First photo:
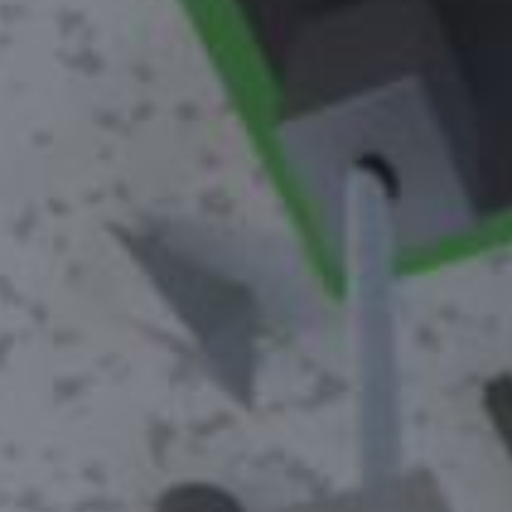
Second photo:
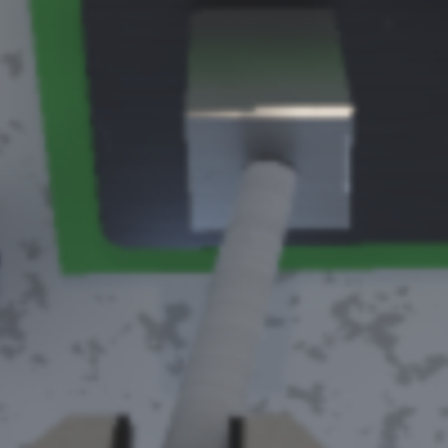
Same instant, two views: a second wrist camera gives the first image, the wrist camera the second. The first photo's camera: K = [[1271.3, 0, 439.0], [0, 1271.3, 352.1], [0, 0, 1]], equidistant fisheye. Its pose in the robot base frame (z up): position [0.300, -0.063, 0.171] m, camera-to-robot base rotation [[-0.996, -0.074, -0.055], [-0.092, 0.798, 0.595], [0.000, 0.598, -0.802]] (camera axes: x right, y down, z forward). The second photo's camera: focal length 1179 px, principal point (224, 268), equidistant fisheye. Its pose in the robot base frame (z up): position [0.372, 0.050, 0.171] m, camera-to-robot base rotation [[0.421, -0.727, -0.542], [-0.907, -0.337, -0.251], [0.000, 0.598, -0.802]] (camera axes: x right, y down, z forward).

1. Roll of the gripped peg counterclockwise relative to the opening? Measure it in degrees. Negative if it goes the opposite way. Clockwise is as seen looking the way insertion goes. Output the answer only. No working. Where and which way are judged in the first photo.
-1
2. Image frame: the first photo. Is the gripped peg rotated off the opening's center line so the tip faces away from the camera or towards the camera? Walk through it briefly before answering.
If it were straight, the gripped peg would be seen about 30° from end-on
It's seen about 38° from end-on
Its tail end leans 38 - 30 = 8° away from the camera, so its tip points towards the camera
Answer: Towards
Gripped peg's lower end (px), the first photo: (367, 192)
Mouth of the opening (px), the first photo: (378, 179)
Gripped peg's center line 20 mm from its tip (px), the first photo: (371, 310)
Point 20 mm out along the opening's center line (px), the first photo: (370, 272)
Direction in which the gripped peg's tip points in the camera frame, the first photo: [-0.06, -0.71, 0.70]
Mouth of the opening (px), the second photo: (269, 173)
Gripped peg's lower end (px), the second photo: (269, 175)
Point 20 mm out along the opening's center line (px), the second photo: (274, 263)
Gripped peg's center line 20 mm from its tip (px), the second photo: (246, 267)
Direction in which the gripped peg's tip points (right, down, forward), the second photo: [0.17, -0.60, 0.79]
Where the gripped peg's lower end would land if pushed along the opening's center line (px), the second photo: (269, 165)
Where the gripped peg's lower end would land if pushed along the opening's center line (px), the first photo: (368, 182)
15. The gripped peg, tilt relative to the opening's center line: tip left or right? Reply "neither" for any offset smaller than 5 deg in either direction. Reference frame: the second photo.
Right
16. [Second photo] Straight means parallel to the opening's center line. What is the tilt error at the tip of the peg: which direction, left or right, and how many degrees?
Right, 10°
